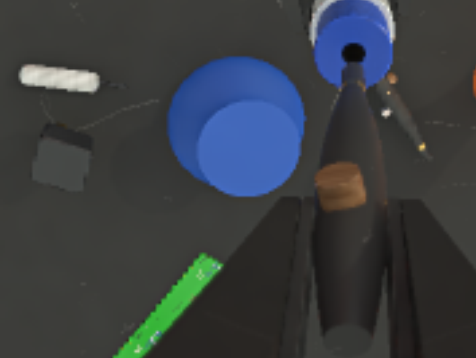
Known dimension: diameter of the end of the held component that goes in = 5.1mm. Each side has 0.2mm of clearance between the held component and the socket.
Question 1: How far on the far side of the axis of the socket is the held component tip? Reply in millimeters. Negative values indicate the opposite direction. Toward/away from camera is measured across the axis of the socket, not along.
2.1
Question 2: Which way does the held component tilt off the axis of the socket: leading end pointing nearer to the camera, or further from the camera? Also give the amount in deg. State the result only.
further, 0.2°
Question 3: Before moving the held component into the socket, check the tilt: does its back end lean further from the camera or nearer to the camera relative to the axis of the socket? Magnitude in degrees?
nearer, 0.2°
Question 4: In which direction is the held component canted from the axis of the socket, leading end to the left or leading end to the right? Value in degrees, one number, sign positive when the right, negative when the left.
1.3
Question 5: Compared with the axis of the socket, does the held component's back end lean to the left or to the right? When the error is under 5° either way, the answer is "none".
none
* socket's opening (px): [353, 53]
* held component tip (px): [353, 72]
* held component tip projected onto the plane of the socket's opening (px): [352, 62]
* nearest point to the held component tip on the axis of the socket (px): [354, 63]
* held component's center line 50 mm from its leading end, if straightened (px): [358, 192]
